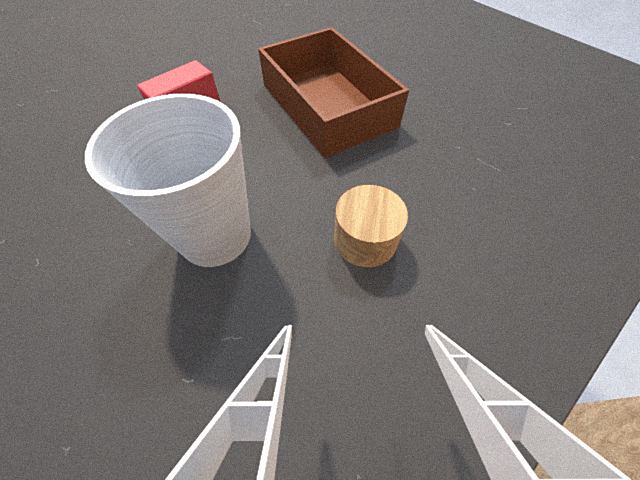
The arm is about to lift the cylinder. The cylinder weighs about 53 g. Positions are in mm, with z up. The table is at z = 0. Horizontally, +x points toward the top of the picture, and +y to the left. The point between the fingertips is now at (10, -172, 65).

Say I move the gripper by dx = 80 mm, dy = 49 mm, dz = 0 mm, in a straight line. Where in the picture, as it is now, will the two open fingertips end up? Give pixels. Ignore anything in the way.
(222, 208) and (329, 208)

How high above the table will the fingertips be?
65 mm

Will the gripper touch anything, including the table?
Yes
